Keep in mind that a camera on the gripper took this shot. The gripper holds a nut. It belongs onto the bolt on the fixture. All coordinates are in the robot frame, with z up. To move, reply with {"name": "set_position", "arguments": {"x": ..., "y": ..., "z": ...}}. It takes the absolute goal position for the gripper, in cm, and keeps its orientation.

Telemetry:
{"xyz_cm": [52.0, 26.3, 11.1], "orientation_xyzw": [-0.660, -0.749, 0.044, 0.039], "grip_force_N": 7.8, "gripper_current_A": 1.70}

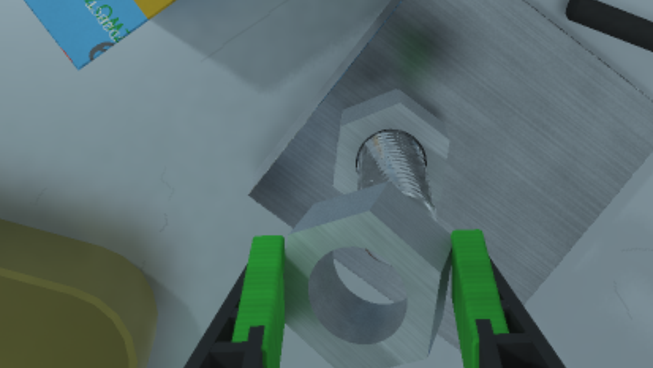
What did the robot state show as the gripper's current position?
[52.0, 26.3, 11.1]
